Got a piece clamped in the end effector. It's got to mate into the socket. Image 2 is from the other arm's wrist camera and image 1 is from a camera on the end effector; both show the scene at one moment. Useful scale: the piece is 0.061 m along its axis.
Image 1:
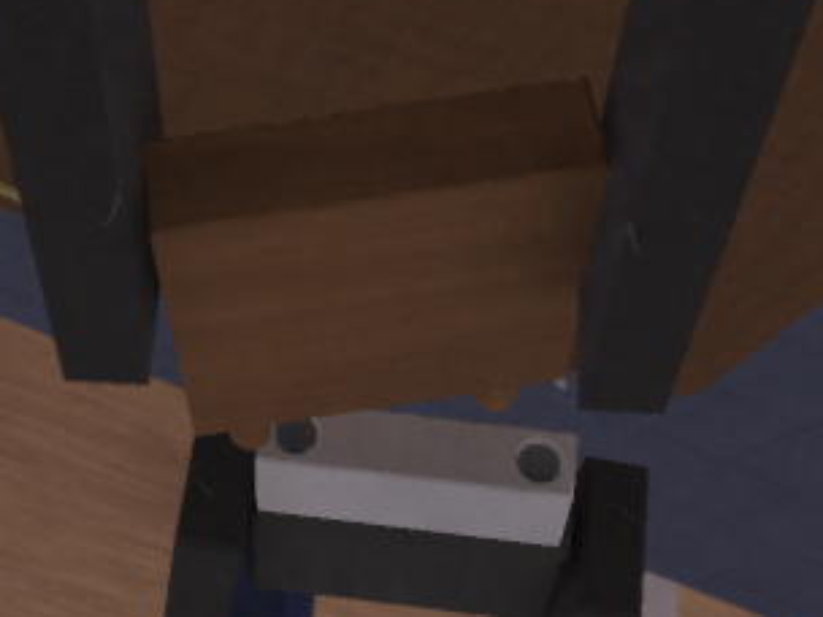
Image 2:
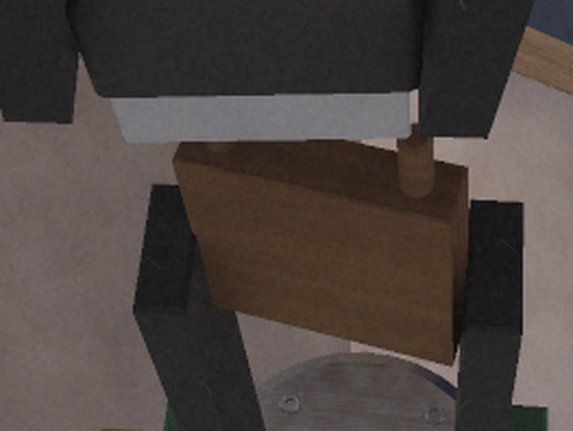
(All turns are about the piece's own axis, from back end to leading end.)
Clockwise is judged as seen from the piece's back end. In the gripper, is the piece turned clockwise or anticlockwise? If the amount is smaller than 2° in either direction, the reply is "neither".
anticlockwise
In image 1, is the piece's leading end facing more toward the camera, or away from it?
away
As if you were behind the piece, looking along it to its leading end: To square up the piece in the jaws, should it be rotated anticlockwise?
no
